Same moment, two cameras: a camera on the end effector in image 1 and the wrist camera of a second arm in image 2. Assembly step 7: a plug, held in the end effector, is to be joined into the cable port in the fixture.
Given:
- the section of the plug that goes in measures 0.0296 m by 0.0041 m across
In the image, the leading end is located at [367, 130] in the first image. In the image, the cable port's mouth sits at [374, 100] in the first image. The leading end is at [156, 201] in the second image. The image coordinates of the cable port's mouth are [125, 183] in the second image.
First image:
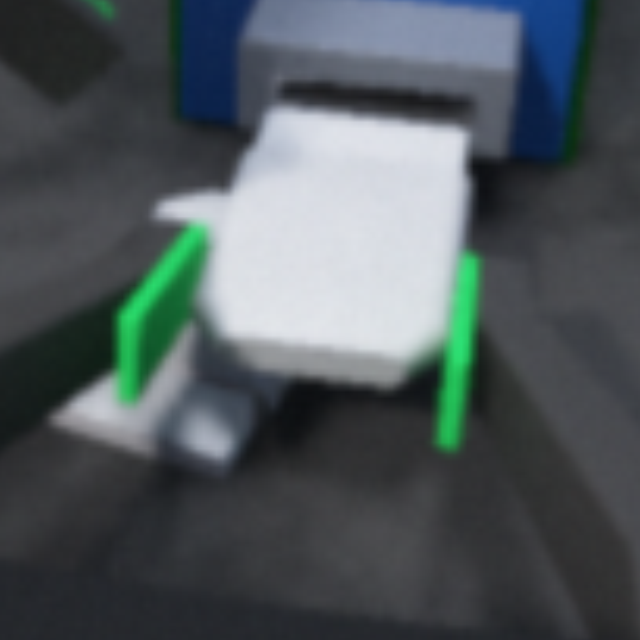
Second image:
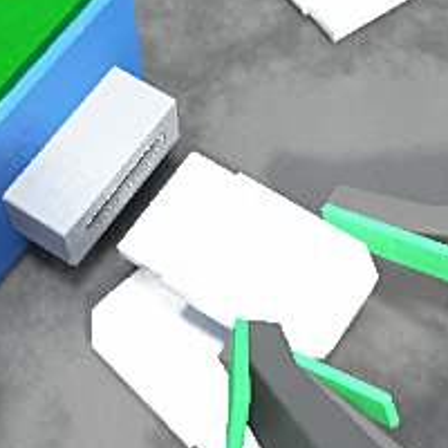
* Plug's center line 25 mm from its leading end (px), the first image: [342, 230]
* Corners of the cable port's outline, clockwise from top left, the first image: [277, 76], [473, 98], [470, 124], [277, 101]
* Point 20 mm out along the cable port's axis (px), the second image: [197, 226]
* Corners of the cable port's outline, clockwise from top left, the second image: [163, 131], [164, 141], [87, 237], [85, 227]
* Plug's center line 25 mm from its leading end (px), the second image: [248, 256]
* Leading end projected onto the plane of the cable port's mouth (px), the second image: [125, 183]
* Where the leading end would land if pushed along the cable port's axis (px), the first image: [374, 99]
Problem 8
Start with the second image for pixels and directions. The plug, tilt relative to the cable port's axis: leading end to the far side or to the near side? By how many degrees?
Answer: 0°
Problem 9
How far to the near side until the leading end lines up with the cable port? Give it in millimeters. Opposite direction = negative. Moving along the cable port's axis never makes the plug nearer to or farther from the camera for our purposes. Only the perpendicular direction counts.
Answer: -0.1
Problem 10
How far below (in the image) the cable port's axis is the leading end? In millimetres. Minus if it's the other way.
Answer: 0.0
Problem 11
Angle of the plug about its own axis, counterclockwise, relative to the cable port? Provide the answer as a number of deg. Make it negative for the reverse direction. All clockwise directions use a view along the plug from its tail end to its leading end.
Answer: 0
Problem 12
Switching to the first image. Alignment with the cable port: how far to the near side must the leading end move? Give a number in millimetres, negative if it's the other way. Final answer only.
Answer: -0.1
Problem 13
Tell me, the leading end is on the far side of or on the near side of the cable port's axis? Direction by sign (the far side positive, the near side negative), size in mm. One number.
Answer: -0.1
